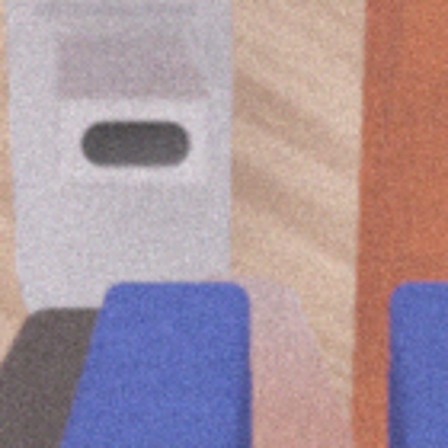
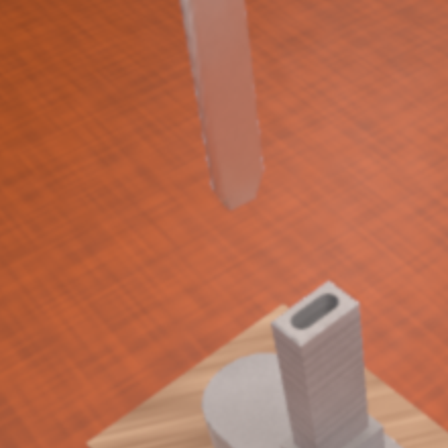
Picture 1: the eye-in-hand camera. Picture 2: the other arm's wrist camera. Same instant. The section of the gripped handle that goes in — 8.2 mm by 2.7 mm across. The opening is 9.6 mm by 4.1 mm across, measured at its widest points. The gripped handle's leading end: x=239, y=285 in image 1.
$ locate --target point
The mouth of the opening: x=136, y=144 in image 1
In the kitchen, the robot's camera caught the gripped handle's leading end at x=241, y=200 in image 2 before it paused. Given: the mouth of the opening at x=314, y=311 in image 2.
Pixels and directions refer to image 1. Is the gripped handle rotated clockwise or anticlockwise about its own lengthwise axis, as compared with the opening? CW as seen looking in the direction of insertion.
clockwise
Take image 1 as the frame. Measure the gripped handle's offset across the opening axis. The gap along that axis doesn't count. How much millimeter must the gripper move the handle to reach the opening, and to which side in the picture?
6.3 mm to the left
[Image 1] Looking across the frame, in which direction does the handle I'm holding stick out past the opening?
To the right.
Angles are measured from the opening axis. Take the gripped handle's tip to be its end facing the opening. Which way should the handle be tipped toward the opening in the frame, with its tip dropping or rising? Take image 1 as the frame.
rising
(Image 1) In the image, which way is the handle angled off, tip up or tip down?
Tip down
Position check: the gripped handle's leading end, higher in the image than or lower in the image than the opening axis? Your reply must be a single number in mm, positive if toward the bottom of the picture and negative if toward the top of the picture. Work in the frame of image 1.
5.6
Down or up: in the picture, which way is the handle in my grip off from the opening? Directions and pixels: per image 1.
down
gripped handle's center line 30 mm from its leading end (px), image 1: x=275, y=411
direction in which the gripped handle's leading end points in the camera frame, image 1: [-0.11, -0.37, 0.92]
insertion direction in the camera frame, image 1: [-0.14, -0.40, 0.91]
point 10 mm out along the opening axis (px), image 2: x=309, y=268
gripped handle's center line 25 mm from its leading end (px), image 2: x=219, y=47
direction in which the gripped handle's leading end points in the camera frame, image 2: [0.00, 0.63, 0.78]
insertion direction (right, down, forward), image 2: [0.04, 0.63, 0.78]
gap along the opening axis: 24.8 mm
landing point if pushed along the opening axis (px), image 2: x=263, y=315
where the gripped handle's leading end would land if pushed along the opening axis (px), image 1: x=210, y=205
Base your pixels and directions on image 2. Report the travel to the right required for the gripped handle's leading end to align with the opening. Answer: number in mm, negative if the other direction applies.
8.4
